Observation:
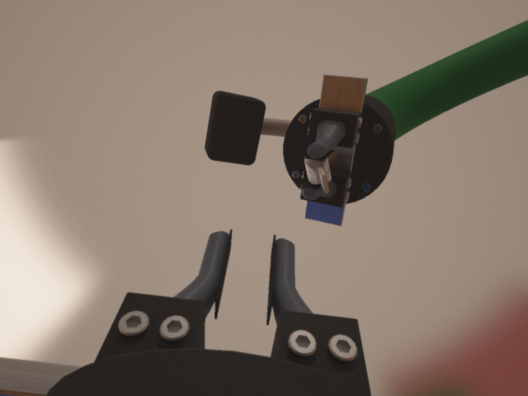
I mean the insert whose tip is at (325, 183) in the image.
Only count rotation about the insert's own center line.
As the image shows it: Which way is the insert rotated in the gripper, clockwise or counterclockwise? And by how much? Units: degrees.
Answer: 19° counterclockwise
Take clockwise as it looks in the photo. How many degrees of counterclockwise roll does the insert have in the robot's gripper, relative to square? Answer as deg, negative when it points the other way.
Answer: +19
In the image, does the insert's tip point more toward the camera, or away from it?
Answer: toward
